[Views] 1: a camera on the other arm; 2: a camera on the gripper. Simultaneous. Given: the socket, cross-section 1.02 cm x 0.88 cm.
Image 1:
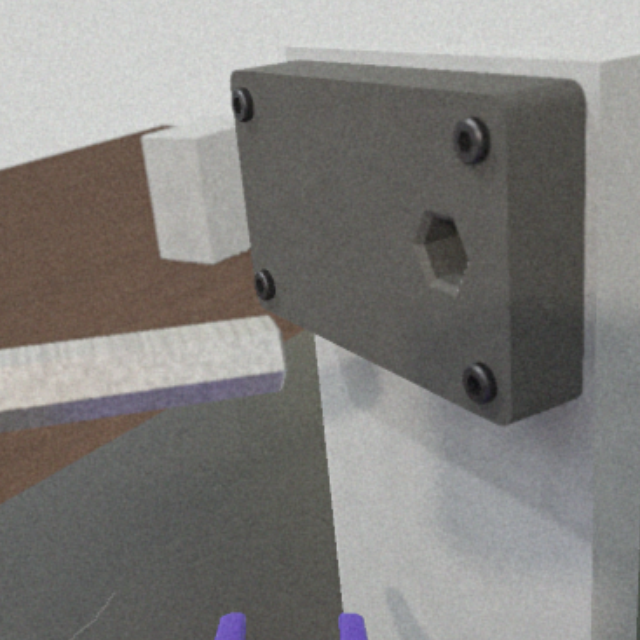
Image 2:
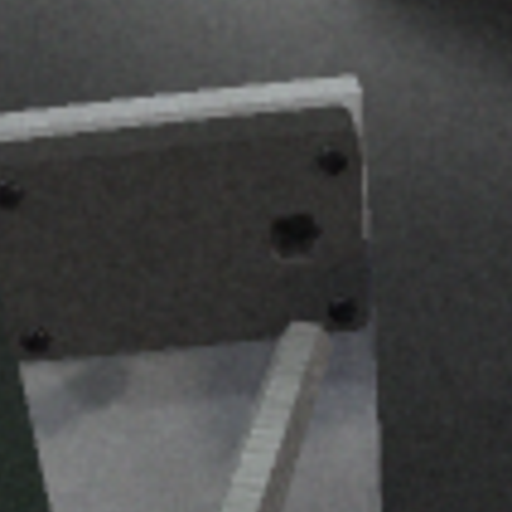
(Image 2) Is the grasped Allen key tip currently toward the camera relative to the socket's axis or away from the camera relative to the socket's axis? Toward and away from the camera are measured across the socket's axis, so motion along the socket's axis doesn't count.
Away
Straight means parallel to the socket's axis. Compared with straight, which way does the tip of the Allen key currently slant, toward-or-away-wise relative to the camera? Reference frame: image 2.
Away from the camera
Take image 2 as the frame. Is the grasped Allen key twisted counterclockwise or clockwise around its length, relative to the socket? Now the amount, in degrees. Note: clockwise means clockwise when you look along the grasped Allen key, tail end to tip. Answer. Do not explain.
Clockwise, 6 degrees
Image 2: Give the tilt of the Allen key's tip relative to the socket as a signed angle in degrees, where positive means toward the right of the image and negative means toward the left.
+14°
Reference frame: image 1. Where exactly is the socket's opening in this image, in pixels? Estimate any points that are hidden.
[440, 252]
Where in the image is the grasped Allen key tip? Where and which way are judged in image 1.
[278, 352]
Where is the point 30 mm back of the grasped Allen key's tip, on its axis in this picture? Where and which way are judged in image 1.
[34, 386]
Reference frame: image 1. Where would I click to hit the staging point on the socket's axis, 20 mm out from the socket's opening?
[312, 288]
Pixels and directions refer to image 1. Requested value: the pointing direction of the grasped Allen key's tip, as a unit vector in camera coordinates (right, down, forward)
[0.96, -0.14, 0.25]
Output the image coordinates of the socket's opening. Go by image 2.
[293, 238]
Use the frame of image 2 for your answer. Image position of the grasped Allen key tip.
[306, 341]
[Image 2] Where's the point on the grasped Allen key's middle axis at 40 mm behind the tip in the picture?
[261, 471]
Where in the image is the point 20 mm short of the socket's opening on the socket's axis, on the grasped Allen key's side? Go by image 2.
[302, 290]
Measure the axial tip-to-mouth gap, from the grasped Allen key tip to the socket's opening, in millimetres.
26 mm
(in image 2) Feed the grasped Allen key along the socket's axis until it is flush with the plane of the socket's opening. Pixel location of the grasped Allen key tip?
[295, 272]
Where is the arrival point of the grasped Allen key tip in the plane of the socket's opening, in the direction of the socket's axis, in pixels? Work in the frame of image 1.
[441, 303]
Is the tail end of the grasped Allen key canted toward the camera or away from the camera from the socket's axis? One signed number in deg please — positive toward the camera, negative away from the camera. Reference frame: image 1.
-12
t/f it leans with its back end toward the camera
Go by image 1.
false
